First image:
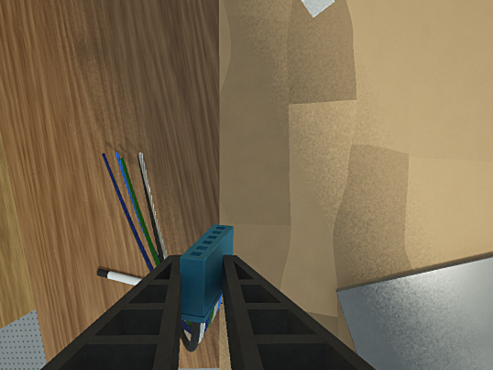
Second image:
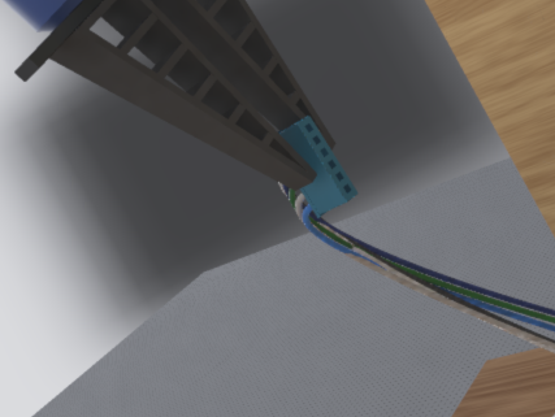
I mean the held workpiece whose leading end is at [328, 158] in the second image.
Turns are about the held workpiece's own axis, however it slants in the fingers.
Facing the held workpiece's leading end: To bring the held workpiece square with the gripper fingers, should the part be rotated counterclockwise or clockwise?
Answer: counterclockwise
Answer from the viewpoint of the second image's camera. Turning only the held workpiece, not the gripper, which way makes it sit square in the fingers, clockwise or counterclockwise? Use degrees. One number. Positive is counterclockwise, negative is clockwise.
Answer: 18.4
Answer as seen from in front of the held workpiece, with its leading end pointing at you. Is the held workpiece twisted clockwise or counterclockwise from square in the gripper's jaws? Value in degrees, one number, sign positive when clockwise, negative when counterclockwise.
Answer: 18.4
